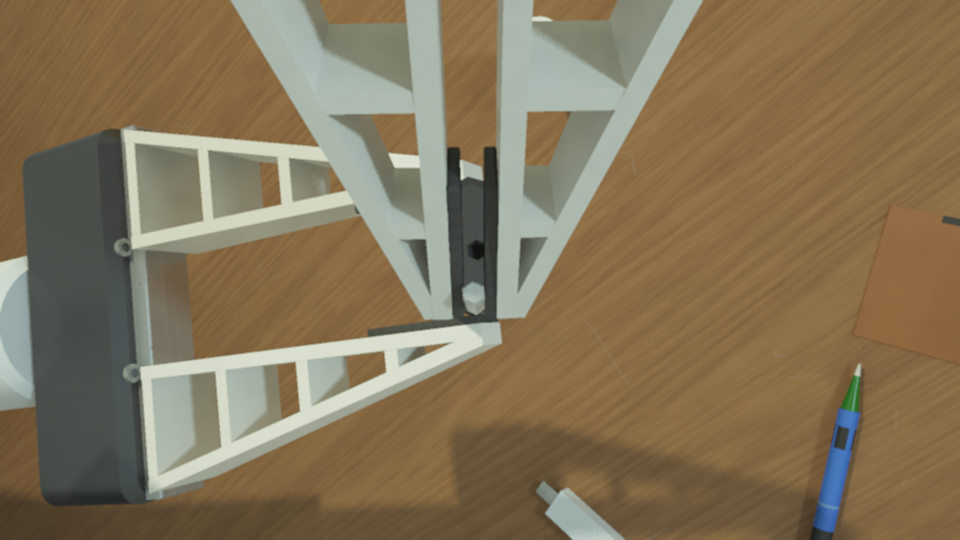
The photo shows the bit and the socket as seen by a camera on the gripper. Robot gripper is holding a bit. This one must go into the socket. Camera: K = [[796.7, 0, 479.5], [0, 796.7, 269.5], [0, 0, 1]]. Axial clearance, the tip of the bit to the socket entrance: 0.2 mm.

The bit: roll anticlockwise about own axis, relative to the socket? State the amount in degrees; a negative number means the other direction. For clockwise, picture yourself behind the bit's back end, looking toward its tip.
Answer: 0
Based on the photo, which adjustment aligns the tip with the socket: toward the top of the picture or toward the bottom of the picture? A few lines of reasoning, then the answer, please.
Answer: Tip at [475, 305], socket at [476, 249]
Gap along the axis ≈ 0.2 mm
Pushed straight in, it lands at [475, 305]
Its miss has a component of 55.3 px toward the bottom of the picture
Scale that way ≈ 4.97 px/mm
Offset = 55.3 / 4.97 = 11.1 mm
Answer: up
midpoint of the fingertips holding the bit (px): [474, 296]
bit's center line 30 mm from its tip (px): [473, 293]
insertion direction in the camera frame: [-0.01, 0.10, 0.99]
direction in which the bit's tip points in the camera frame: [0.00, 0.10, 0.99]
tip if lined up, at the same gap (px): [476, 249]
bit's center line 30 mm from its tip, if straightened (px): [475, 294]
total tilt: 1 deg
